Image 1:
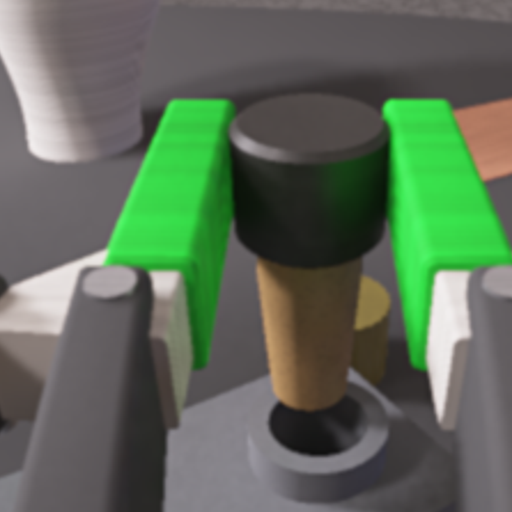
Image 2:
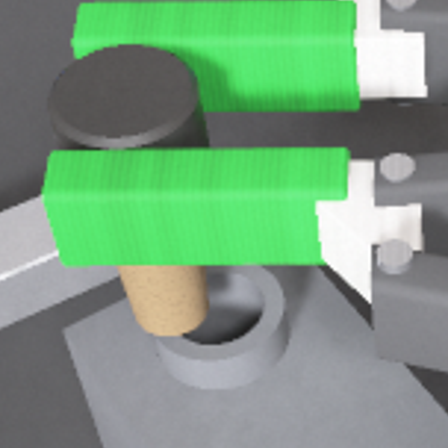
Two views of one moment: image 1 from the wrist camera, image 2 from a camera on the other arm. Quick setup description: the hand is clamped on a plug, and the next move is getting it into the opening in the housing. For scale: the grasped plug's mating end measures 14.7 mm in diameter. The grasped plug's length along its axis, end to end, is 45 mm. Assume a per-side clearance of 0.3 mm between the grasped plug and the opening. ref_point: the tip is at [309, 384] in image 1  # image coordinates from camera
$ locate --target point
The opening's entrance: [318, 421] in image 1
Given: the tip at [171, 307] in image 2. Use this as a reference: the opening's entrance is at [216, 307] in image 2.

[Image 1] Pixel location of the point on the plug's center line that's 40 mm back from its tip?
[309, 156]
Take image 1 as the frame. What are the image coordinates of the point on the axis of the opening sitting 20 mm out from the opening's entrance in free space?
[319, 317]
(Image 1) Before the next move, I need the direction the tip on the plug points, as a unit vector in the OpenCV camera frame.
[0.00, 0.89, 0.45]
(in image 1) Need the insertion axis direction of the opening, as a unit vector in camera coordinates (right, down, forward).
[-0.01, 0.90, 0.43]
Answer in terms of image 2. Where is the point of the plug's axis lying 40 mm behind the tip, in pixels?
[128, 117]
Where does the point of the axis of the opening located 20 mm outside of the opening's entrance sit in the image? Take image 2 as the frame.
[196, 219]
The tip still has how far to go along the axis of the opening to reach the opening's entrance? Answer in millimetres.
2 mm
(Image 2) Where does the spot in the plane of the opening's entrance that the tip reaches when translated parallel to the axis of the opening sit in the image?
[173, 315]
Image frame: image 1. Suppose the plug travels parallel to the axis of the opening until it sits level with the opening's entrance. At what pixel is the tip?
[309, 392]
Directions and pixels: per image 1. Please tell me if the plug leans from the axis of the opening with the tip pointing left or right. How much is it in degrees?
0°
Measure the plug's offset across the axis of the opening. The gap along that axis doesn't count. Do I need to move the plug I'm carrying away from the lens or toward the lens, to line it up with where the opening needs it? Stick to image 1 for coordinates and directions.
I need to move it toward the lens.
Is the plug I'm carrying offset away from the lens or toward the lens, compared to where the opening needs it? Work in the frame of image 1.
It's offset away from the lens.
